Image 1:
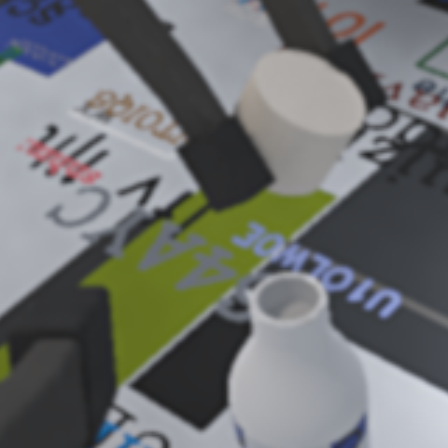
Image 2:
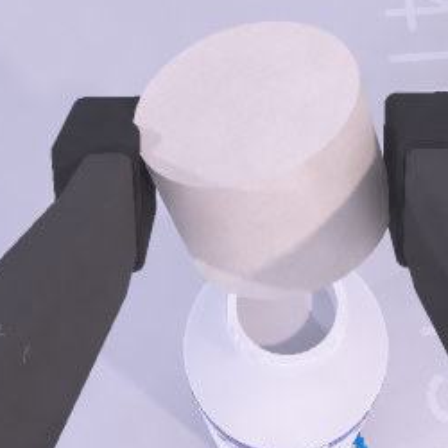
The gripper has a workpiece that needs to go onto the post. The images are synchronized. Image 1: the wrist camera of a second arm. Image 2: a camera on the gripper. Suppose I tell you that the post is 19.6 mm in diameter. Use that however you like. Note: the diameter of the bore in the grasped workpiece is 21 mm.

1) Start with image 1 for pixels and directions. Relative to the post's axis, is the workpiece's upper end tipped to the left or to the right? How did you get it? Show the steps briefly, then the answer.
Lower end at [274, 152]
10 mm back along its center line: [292, 122]
If it were straight, that would be at [270, 117]
The difference has a component of 20.8 px to the right
At about 4.57 px/mm, that's 20.8 / 4.57 = 4.6 mm
Its upper end leans asin(4.6 / 10) = 27° that way, so its lower end points to the left
Final answer: right
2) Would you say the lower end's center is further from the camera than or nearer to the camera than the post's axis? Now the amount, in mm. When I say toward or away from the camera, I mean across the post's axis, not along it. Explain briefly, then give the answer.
Image 1: lower end at [274, 152], post at [288, 298]
Image 2: lower end at [288, 214], post at [286, 304]
Let g be the gap along the axis, d the offset away from image 1's camera, and s the offset to the right in image 1
s ≈ 0.5 mm
In image 1 it looks 33.0 mm out along the axis: 0.72 g + 0.7 d = 33.0
In image 2 it looks 10.9 mm out along the axis: 0.22 g - 0.74 d + 0.63 s = 10.9
Solving: g = 46.3 mm, d = -0.5 mm
Final answer: nearer, 0.5 mm
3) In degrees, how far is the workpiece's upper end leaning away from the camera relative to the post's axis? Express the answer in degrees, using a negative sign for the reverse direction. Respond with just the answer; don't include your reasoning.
-8
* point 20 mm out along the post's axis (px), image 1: [281, 239]
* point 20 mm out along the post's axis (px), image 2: [287, 273]
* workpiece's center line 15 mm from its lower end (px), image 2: [256, 129]
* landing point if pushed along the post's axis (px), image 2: [286, 300]
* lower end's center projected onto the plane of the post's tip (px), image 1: [290, 299]
